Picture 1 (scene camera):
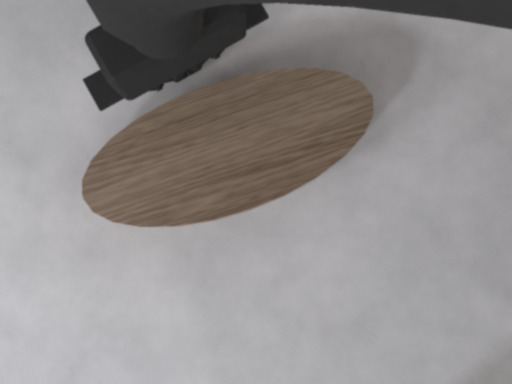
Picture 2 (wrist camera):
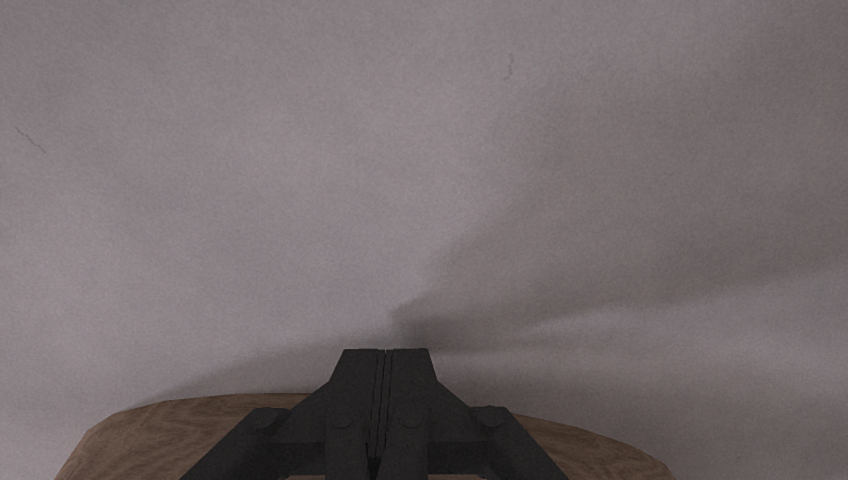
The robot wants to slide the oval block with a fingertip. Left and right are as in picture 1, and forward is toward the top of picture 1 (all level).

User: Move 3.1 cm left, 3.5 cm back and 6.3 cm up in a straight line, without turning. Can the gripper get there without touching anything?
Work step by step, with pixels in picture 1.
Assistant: Path of the gripper's tip: (185, 68) to (120, 100)
Height above the table: 0.7 cm to 7.0 cm
Nothing is in the way.
Answer: Yes.
